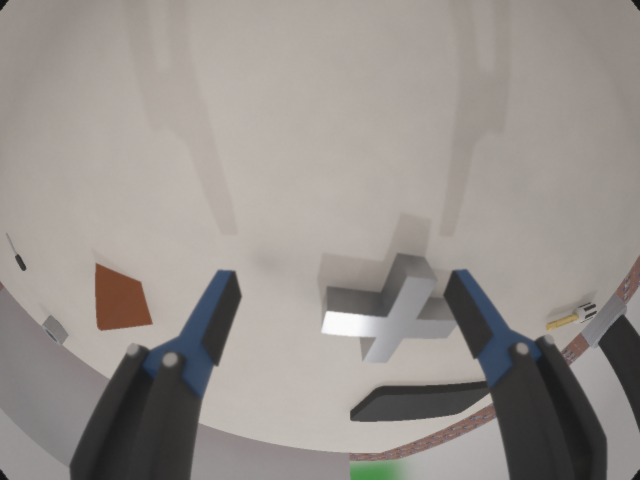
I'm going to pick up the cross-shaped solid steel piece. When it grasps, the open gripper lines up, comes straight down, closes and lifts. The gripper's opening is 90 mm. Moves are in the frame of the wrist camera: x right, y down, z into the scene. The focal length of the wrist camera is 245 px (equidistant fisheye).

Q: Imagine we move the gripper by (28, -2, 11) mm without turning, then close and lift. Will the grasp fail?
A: No

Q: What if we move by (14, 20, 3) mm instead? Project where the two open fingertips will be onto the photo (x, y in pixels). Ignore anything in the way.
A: (275, 327) and (465, 319)
